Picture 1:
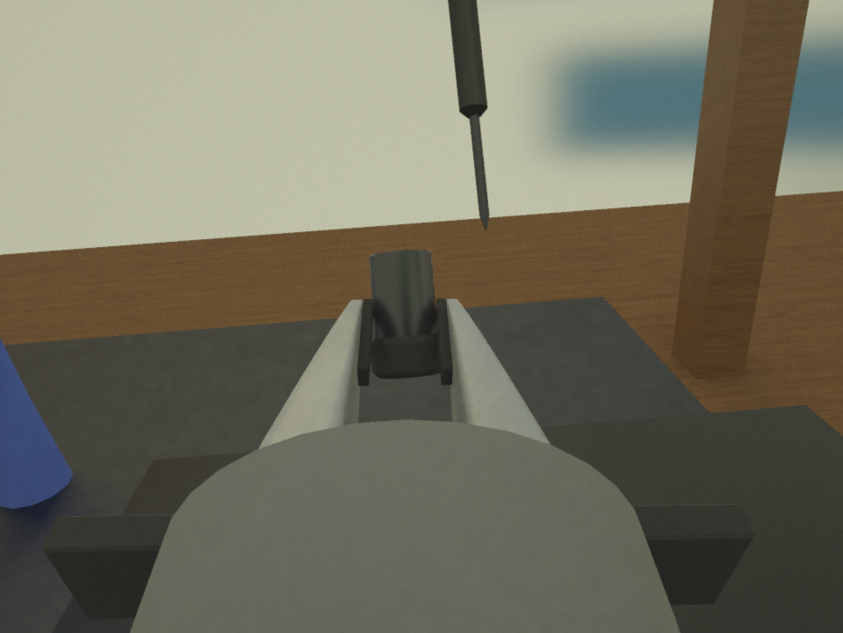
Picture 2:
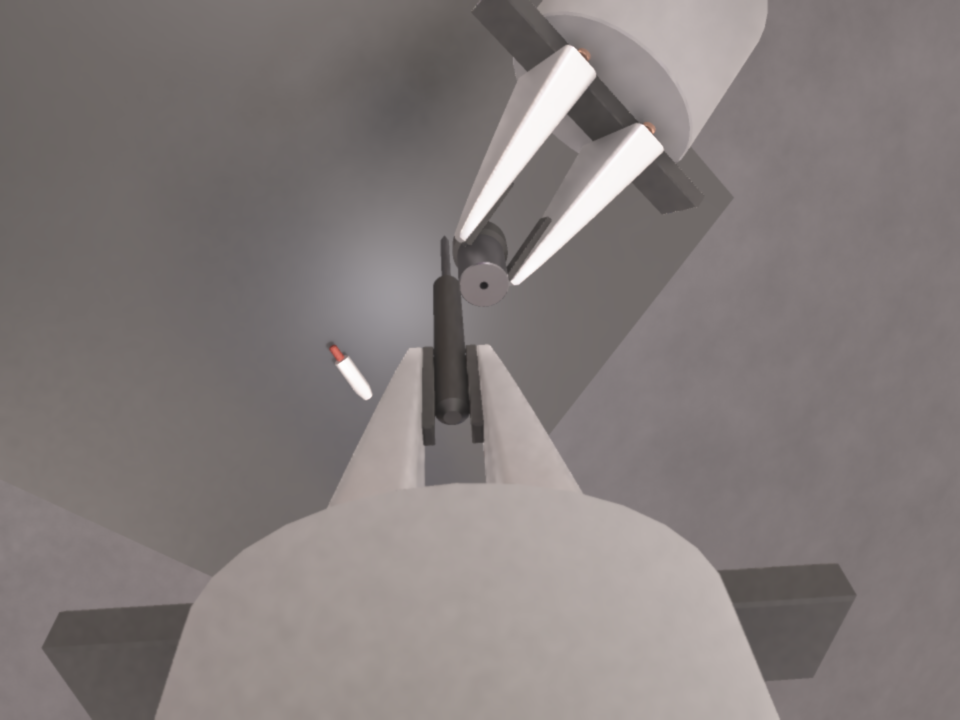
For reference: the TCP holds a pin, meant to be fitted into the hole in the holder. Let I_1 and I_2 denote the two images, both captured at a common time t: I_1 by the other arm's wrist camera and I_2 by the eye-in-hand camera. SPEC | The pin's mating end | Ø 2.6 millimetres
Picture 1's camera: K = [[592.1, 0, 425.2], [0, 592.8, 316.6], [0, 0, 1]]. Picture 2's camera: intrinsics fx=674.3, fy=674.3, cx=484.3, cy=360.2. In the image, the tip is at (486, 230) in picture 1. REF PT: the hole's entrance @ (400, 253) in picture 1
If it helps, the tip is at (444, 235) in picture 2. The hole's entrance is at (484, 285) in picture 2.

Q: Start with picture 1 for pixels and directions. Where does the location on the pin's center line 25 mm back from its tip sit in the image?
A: (475, 131)
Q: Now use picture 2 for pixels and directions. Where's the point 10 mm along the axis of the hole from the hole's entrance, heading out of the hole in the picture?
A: (485, 301)
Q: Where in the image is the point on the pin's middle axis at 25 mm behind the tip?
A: (446, 277)
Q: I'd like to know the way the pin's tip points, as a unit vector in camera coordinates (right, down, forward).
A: [-0.07, -0.59, 0.81]
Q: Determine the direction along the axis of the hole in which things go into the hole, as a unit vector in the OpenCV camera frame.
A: [-0.06, -0.58, 0.82]
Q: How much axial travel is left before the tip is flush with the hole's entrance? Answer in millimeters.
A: 3.5 mm
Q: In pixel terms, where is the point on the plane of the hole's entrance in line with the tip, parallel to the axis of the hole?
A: (444, 231)
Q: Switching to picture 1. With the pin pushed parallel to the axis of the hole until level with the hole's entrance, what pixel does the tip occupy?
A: (487, 244)
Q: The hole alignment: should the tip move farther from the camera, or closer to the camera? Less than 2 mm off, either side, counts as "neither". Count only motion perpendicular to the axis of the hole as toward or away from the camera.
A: Farther
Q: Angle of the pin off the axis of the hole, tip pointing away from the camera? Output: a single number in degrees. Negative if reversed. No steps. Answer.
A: 0
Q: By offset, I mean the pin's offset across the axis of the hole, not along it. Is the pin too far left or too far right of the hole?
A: right
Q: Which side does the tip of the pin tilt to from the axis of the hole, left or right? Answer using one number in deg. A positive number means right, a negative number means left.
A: +1
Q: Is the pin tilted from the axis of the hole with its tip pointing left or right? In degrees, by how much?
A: 1 degree right
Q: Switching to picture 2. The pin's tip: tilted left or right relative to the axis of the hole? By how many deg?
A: 1 degree left
